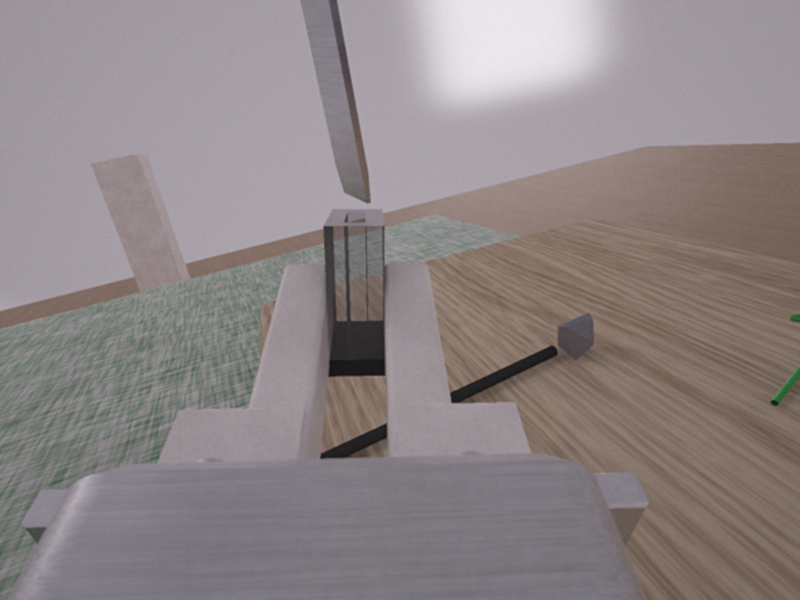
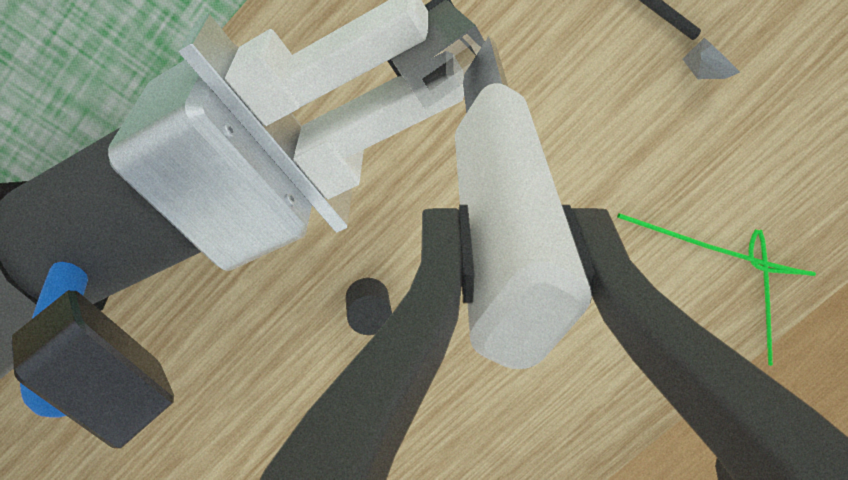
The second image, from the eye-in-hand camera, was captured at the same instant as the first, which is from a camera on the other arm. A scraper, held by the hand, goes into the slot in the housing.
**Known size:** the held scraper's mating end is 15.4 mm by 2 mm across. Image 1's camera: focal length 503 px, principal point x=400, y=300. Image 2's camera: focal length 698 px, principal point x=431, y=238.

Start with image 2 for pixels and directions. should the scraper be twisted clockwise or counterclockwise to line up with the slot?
clockwise
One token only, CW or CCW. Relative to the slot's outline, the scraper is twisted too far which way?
CCW
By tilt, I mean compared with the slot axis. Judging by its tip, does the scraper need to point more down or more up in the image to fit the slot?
up
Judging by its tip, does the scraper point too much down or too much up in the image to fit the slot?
down
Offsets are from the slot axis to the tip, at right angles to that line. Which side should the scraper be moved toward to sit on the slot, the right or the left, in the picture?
left
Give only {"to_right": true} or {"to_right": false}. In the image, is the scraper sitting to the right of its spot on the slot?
{"to_right": true}
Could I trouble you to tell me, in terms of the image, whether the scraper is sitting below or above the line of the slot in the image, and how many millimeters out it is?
Above, 4.5 mm
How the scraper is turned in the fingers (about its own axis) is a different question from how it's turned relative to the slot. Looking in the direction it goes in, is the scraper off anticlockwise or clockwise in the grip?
clockwise
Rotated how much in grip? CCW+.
-31°
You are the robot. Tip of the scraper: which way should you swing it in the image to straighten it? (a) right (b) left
b
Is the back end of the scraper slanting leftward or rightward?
It slants leftward.
